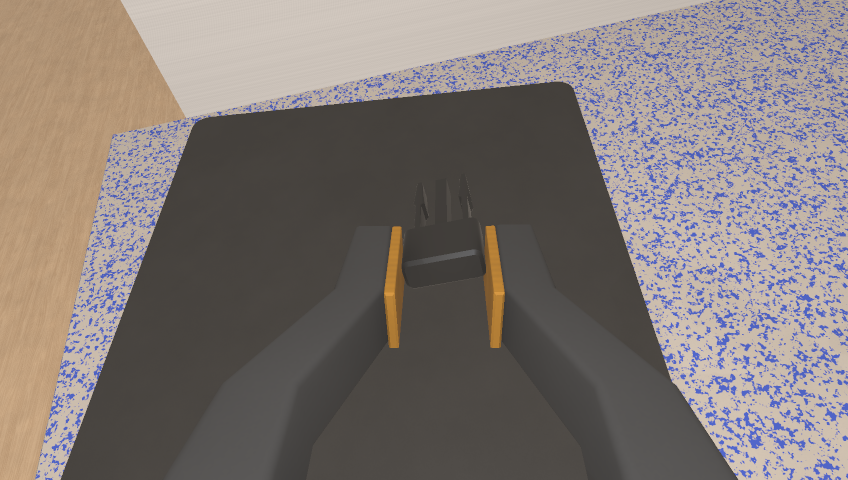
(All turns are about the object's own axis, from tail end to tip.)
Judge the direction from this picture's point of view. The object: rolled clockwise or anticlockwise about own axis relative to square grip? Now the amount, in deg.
13° anticlockwise
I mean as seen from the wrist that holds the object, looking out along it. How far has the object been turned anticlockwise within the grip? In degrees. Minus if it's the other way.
13
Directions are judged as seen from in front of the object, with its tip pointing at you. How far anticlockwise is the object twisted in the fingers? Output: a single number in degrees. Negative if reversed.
-13
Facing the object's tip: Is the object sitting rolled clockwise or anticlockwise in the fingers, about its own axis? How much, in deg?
13° clockwise
